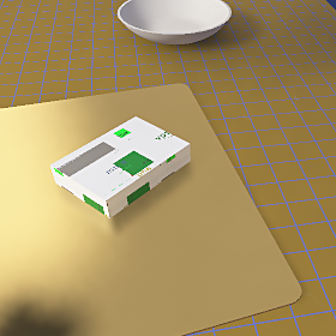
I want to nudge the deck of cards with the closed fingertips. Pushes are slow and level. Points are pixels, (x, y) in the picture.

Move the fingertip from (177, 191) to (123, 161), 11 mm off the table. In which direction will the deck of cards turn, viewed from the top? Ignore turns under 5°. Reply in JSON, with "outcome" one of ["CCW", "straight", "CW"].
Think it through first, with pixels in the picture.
In the picture, it goes mostly left.
The center of mass is at (123, 162).
The push's line passes through the center of mass.
Pushing left, through the center of mass, slides it with almost no turn.
Answer: {"outcome": "straight"}
